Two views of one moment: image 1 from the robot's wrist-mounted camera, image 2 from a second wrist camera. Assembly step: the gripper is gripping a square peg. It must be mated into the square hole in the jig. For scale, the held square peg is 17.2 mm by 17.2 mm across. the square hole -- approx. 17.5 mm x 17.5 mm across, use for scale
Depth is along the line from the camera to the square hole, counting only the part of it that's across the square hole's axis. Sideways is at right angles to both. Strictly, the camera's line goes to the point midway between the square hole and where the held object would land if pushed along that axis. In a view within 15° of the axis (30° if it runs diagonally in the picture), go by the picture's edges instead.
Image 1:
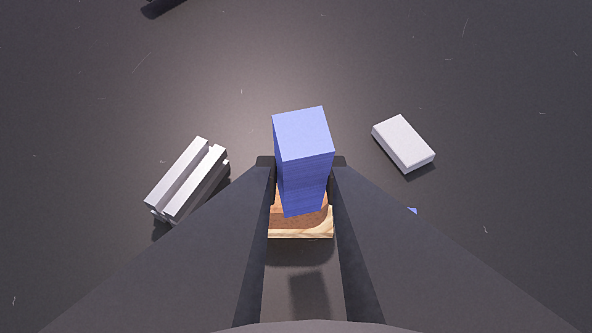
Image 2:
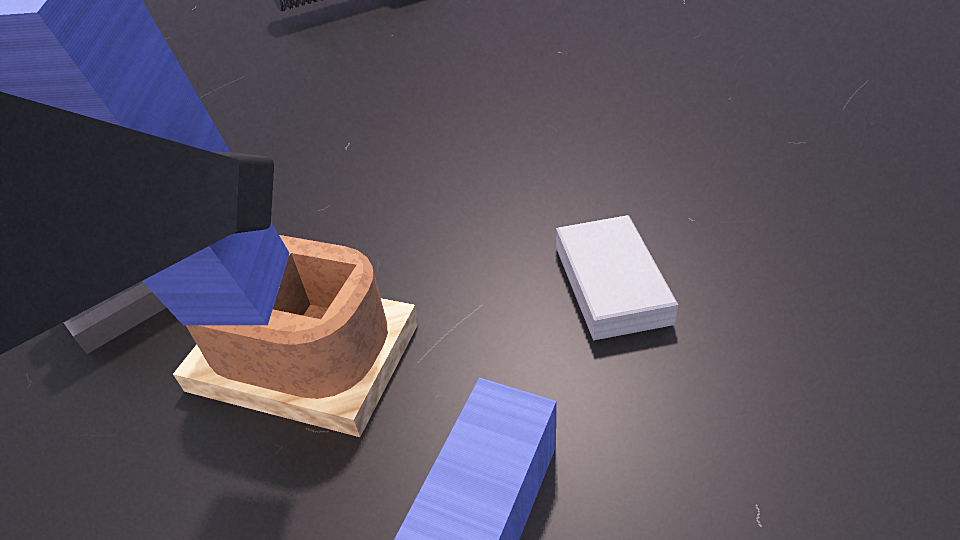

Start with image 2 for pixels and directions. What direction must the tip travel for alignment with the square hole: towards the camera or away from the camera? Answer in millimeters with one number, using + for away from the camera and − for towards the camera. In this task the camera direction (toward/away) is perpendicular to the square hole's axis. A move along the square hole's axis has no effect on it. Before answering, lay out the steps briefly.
Image 2: tip at (238, 288), square hole at (305, 284)
Image 1: tip at (298, 197), square hole at (304, 183)
Let g be the gap along the axis, d the offset away from image 2's camera, and s the offset to the right in image 2
s ≈ -12.9 mm
In image 2 it looks 3.7 mm out along the axis: 0.75 g + 0.66 d + 0.04 s = 3.7
In image 1 it looks -2.4 mm across the axis (right is positive): -0.74 d + 0.67 s = -2.4
Solving: g = 13.0 mm, d = -8.4 mm
=> 8.4

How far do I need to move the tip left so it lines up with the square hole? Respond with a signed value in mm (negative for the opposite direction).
-12.9

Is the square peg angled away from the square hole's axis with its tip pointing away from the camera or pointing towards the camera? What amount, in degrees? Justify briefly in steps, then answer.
If it were straight, the square peg would be seen about 50° from end-on
It's seen about 43° from end-on
Its tail end leans 50 - 43 = 7° towards the camera, so its tip points away from the camera
=> away, 7°

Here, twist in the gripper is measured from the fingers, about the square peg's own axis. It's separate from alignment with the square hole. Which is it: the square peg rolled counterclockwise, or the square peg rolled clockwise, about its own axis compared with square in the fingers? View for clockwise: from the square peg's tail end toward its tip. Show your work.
Across its tip, its midline runs from (197, 288) to (279, 287)
Square in the fingers, that would run from (201, 280) to (275, 296)
So it's rolled about 13° counterclockwise
=> counterclockwise

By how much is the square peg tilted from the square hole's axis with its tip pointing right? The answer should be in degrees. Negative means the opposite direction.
7

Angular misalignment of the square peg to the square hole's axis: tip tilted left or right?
right

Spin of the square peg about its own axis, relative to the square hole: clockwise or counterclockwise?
counterclockwise

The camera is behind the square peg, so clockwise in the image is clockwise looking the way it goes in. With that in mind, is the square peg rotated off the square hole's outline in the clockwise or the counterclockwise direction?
It's rotated off in the counterclockwise direction.

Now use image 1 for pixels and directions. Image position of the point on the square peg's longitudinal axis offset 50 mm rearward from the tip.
(301, 153)

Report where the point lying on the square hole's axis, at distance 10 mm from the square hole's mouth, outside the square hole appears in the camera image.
(304, 173)

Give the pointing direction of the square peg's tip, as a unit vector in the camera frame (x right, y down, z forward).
[-0.02, 0.39, 0.92]

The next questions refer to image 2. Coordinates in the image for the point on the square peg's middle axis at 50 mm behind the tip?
(87, 84)

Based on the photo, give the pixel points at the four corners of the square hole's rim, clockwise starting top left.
(291, 252), (356, 264), (321, 319), (251, 304)

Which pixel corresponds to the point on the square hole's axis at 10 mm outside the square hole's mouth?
(293, 251)

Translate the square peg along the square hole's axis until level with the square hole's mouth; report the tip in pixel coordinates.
(258, 330)

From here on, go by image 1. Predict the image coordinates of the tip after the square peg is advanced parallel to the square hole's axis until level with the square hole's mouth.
(298, 209)

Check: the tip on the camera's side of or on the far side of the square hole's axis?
camera's side
